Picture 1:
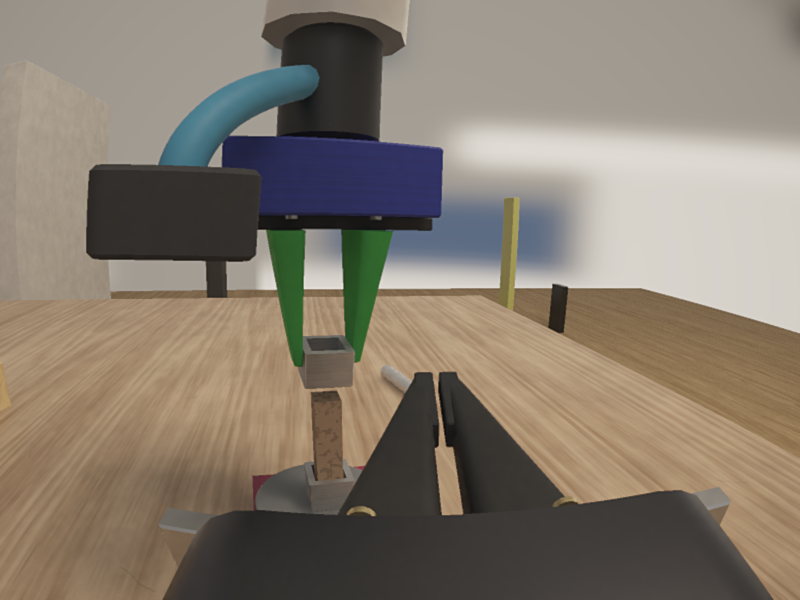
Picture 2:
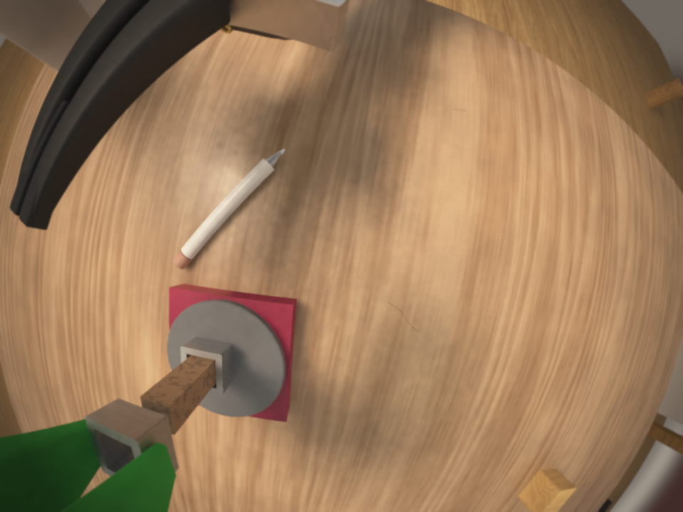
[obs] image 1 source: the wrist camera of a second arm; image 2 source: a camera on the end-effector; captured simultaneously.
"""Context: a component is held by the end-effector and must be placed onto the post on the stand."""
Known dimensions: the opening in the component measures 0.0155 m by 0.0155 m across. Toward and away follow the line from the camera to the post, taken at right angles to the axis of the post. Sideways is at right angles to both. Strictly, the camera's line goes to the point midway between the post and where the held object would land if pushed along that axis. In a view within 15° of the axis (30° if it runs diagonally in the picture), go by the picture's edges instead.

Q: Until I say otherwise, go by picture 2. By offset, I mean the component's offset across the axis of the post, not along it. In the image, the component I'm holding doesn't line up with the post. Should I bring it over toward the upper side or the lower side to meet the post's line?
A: upper
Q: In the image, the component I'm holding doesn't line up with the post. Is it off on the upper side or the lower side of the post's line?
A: lower
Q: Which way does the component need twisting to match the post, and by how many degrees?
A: Clockwise, 2.8°
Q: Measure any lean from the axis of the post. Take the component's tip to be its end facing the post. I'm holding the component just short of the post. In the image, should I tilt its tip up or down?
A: Up
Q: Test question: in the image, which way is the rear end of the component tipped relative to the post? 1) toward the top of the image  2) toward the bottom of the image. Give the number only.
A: 1
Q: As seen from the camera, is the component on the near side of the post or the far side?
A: far
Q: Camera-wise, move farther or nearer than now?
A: Nearer
